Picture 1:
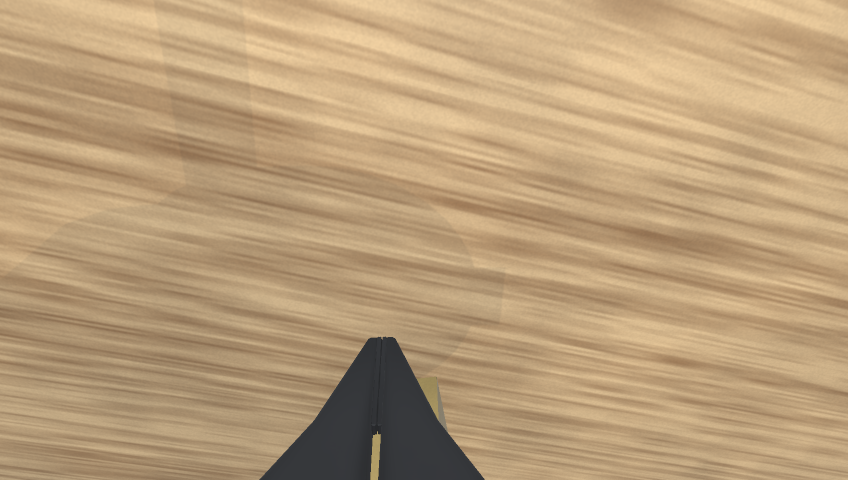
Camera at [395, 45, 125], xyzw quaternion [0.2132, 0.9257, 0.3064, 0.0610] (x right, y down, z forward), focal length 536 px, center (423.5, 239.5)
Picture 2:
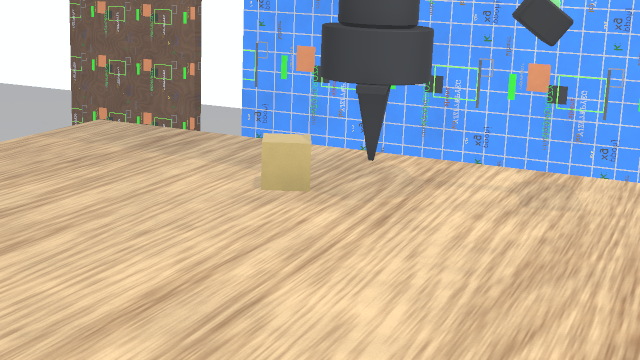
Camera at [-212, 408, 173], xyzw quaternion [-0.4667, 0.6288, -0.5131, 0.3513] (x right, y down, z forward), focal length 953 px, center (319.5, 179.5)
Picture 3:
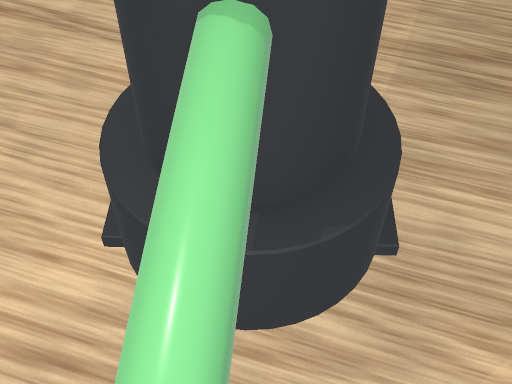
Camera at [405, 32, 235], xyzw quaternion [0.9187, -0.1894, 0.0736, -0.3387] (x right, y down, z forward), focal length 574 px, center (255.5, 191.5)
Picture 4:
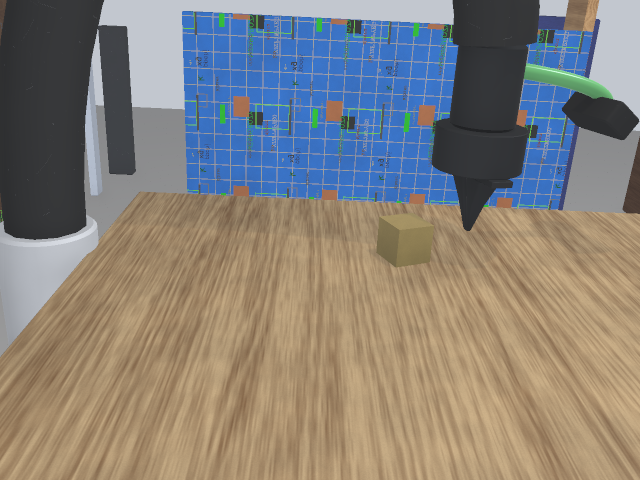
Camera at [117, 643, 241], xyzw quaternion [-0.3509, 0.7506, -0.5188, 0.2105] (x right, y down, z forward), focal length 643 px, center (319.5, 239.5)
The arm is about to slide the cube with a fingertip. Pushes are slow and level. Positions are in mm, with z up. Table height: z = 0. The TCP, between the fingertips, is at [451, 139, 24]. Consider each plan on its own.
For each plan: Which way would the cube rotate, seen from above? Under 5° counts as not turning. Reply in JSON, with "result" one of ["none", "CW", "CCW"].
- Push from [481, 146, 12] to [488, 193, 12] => {"result": "CCW"}
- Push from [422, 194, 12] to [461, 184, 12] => {"result": "CCW"}
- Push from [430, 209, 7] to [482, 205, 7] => {"result": "CW"}
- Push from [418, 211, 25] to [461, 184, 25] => {"result": "CCW"}
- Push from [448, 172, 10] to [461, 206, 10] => {"result": "CW"}
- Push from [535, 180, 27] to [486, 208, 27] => {"result": "CCW"}
